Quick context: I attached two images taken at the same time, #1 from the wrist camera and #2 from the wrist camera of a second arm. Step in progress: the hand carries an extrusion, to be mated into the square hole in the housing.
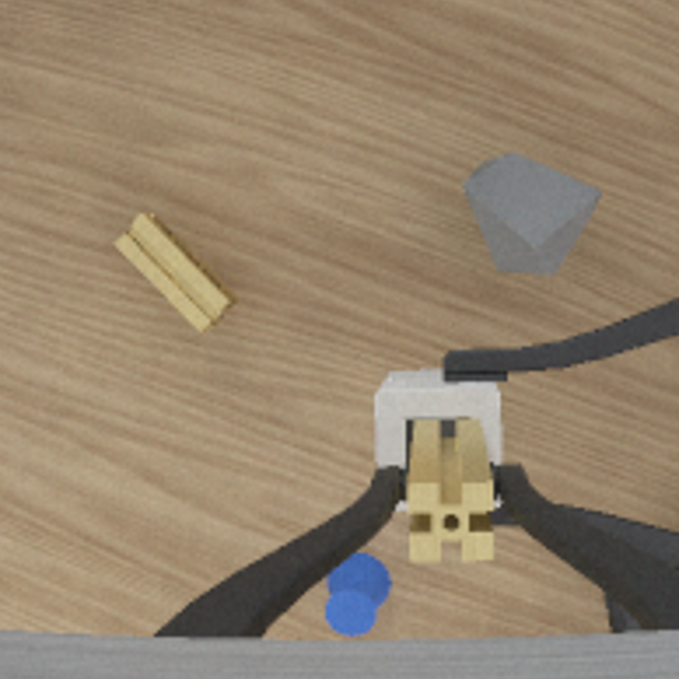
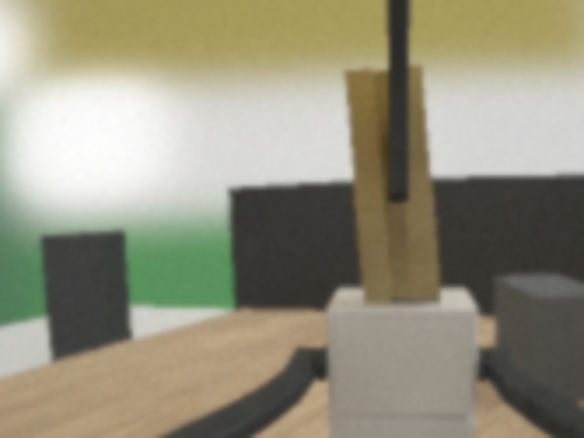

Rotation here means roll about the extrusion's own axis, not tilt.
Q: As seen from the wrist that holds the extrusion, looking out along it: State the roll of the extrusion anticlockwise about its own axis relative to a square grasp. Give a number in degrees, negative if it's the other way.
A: 0

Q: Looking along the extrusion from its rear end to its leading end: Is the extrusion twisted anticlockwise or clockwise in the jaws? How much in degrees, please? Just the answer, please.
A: 0 degrees
